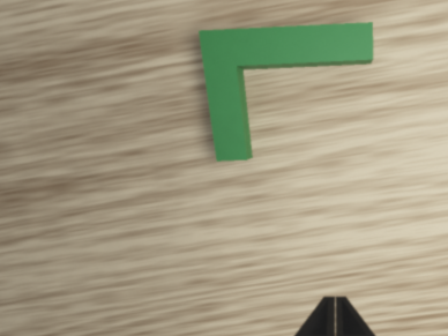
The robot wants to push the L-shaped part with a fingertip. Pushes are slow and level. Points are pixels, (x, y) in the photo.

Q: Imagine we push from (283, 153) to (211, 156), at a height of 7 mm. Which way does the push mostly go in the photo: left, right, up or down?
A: left

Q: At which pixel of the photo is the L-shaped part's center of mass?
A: (267, 72)

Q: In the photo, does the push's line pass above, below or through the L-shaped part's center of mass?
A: Below it

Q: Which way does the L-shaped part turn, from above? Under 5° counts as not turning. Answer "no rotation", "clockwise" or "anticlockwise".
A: clockwise
